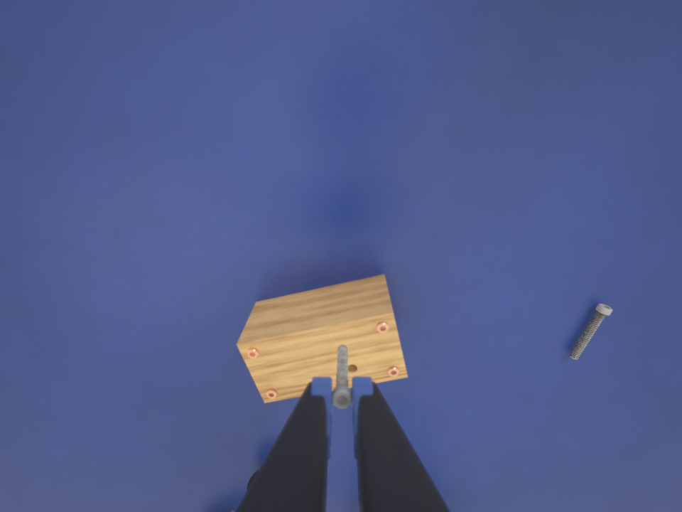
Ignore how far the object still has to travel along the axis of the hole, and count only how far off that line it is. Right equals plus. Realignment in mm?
4 mm
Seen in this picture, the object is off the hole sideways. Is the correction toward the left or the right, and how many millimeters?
Toward the right, 4 mm
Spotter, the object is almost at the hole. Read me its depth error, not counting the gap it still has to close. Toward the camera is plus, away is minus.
+17 mm
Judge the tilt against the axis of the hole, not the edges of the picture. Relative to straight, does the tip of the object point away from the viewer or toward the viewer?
away
